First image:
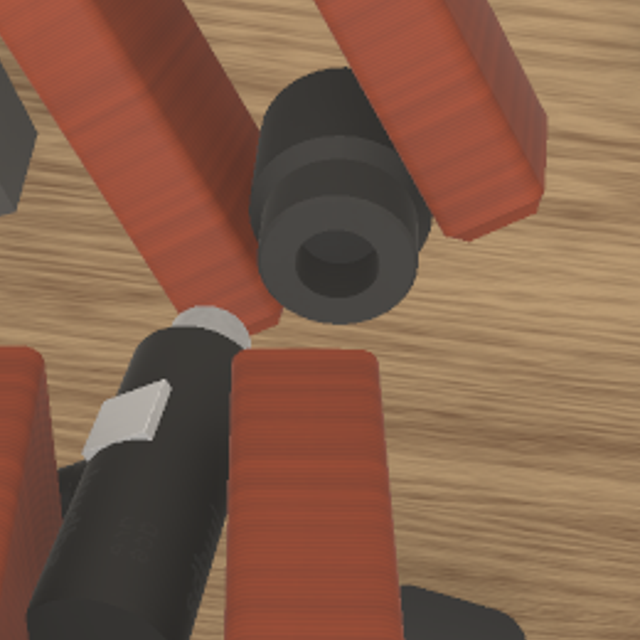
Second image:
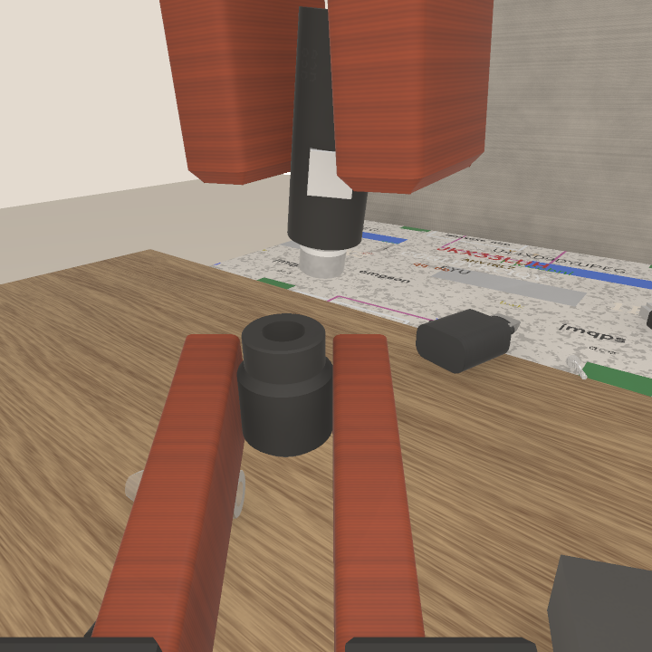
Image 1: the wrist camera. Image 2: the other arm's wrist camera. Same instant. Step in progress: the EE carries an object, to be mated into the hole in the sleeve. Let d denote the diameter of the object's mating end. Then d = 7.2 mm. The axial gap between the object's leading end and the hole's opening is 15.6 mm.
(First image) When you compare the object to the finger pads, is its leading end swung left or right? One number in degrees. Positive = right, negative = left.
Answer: 11
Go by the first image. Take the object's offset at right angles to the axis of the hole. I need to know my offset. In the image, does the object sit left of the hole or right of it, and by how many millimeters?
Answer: Left of it, 10.7 mm
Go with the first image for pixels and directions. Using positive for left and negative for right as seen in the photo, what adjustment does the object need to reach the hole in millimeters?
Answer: -10.7 mm
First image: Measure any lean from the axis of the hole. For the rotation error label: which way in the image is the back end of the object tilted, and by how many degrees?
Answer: Left, 7°
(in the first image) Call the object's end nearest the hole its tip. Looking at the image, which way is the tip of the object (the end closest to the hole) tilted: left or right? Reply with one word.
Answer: right
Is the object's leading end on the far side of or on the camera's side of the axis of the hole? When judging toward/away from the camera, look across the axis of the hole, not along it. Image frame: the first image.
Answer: camera's side
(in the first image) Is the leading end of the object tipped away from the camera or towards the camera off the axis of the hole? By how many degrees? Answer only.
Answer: 0°
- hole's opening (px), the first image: (337, 264)
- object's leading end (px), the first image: (211, 337)
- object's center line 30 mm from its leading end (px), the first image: (118, 598)
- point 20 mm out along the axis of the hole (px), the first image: (328, 404)
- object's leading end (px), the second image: (321, 268)
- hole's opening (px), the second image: (283, 330)
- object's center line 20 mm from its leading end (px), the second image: (333, 138)
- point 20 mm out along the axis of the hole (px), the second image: (278, 226)
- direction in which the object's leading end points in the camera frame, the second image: [-0.09, 0.84, 0.53]
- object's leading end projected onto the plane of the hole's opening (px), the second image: (322, 353)
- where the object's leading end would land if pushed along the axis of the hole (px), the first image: (228, 233)
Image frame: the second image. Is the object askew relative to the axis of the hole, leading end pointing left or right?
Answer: left
